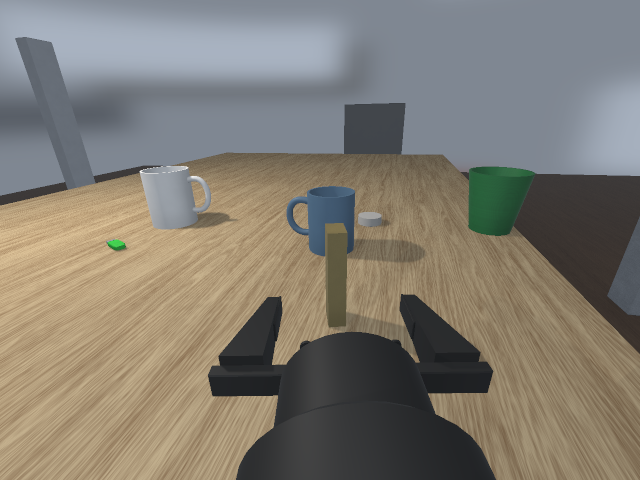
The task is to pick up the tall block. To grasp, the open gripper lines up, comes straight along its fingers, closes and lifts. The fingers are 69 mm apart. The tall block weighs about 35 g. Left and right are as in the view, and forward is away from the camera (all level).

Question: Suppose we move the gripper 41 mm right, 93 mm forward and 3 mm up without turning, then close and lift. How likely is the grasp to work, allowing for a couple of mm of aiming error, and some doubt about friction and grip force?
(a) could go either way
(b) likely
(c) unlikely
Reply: c

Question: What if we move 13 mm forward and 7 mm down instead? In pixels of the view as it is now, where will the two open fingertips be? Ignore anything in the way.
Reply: (285, 300) and (394, 299)

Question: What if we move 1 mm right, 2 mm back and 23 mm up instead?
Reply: (280, 270) and (405, 268)

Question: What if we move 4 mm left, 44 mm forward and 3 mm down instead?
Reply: (283, 271) and (379, 270)

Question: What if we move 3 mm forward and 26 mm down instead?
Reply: (285, 335) and (395, 333)
